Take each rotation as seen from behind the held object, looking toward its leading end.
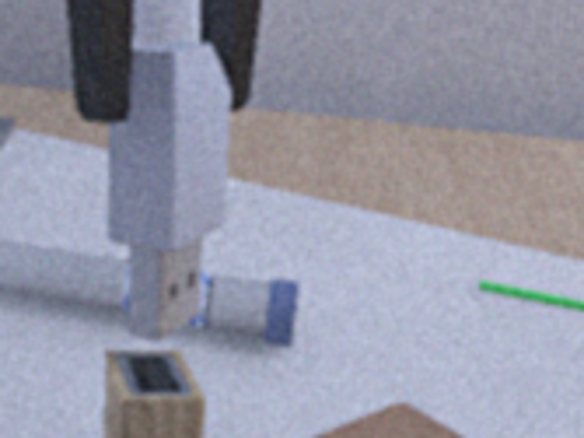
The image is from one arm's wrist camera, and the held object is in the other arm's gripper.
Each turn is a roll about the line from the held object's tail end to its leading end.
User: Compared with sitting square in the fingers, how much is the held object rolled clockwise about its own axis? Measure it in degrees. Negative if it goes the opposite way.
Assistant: -17
